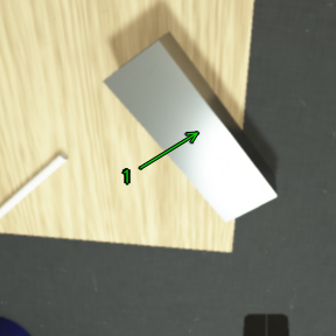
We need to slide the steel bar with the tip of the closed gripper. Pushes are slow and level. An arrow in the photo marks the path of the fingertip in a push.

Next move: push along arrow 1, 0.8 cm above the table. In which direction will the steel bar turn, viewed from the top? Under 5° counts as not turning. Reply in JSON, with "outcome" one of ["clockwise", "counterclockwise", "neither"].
{"outcome": "neither"}
